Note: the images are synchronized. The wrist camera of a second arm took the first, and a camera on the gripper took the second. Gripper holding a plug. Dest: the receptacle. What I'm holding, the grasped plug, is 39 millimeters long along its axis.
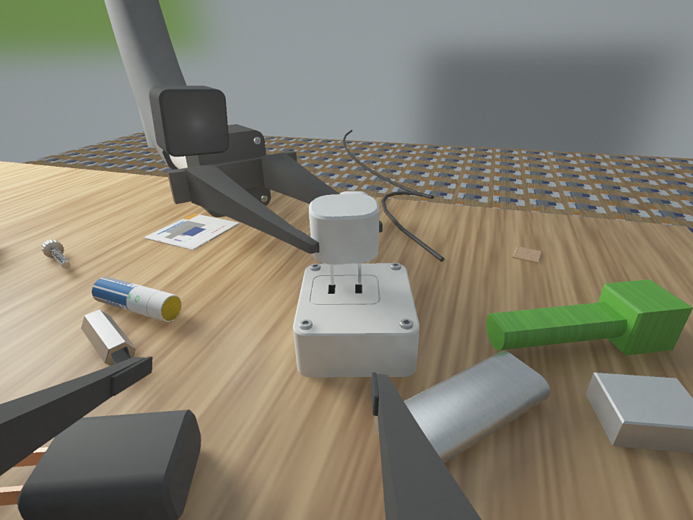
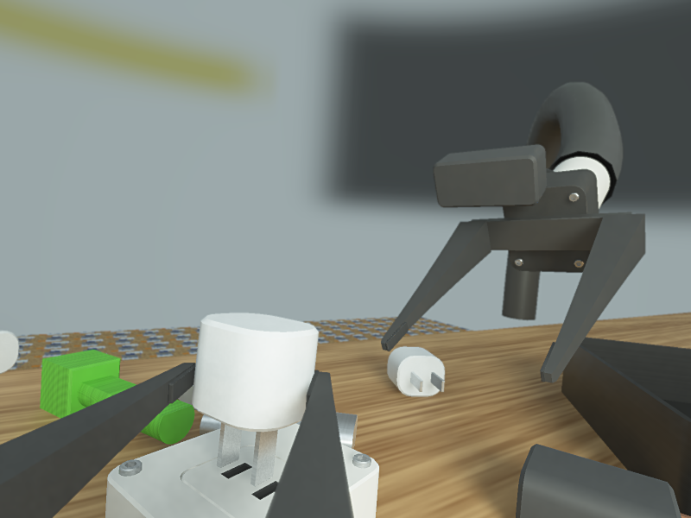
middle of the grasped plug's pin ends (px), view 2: (244, 472)
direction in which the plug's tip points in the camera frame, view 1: [0.02, 0.85, 0.53]
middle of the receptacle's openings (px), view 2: (252, 479)

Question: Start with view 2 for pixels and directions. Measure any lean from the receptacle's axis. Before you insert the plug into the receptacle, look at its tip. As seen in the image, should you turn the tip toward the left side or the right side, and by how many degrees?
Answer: The right side, 2 degrees
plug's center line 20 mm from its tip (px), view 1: (344, 244)
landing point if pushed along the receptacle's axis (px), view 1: (346, 286)
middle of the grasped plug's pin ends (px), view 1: (345, 280)

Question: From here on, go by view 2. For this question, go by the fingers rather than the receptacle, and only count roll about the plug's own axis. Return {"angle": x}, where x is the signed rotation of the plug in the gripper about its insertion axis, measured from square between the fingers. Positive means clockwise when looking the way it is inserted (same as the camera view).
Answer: {"angle": 32}

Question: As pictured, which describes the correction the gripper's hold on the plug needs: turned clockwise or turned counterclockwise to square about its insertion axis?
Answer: It needs to be turned counterclockwise.
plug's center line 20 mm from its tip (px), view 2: (252, 395)

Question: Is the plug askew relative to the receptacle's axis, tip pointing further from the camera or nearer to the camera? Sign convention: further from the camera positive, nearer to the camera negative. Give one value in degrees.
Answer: -2

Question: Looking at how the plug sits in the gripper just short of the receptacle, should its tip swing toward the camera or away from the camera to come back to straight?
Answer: Its tip should swing 2° away from the camera.

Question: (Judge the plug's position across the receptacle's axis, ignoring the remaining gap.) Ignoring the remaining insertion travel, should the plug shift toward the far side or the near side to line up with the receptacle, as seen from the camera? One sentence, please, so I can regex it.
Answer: It should shift toward the far side.

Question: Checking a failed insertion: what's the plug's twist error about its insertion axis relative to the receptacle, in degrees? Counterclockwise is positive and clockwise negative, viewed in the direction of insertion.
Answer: 4°

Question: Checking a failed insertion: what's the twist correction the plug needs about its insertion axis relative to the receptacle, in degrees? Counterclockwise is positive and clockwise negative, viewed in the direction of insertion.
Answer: -4°
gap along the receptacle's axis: 2.9 mm
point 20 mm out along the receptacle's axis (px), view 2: (257, 405)
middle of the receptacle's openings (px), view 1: (345, 288)
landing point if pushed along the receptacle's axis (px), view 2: (243, 483)
